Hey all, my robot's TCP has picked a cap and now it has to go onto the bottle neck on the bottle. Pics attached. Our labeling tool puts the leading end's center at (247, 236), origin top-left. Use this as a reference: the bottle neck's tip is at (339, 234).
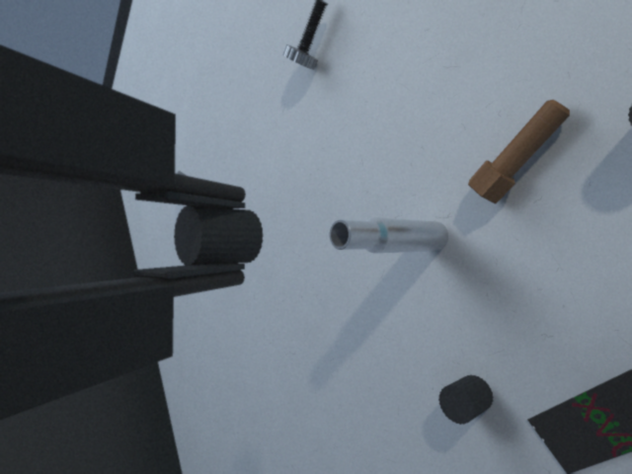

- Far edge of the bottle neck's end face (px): (329, 234)
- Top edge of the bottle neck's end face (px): (339, 219)
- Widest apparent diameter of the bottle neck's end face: 30 px
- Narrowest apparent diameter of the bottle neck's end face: 21 px
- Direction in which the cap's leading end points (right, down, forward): [0.70, 0.01, 0.71]
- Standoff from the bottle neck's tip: 44 mm
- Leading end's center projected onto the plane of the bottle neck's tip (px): (346, 237)
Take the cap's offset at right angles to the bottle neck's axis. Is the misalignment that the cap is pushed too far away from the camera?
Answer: No
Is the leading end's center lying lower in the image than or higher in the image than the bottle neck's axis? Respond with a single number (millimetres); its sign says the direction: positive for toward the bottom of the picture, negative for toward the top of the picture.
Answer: 1
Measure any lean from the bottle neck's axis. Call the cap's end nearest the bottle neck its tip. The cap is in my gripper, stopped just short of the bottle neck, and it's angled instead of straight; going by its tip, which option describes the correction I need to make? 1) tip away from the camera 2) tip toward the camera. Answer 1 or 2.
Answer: 2
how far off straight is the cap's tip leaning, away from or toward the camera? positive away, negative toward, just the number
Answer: +4°
